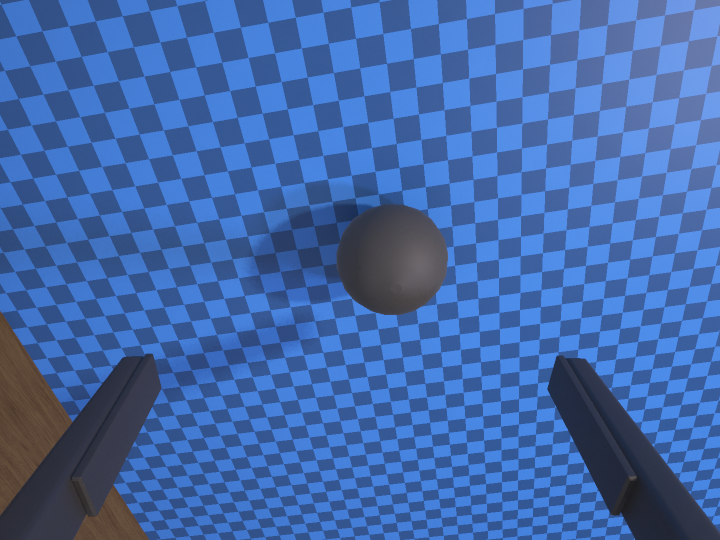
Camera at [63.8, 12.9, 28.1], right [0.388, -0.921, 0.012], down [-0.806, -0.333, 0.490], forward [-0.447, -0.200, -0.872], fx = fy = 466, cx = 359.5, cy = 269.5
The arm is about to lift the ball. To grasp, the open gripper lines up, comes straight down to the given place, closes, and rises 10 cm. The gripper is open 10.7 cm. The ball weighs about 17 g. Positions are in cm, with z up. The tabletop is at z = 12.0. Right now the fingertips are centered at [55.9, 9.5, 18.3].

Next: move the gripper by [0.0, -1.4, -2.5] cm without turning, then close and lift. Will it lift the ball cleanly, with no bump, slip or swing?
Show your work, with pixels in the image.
Open fingertips: [230, 329] and [558, 331]
Their height above the table: 3.8 cm
Way in: clear.
Between the pads: nothing. They close 0.3 cm short of it.
Answer: No.

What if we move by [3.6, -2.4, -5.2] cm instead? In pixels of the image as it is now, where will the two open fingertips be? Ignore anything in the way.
[303, 213] and [612, 215]

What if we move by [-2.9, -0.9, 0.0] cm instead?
[170, 447] and [522, 447]

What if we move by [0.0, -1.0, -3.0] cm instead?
[221, 317] and [542, 318]

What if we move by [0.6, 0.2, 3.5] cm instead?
[89, 465] and [623, 464]

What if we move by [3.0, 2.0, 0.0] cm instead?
[96, 253] and [552, 257]

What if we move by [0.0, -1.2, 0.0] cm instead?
[203, 383] and [588, 384]

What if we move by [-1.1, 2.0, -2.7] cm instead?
[120, 322] and [450, 323]
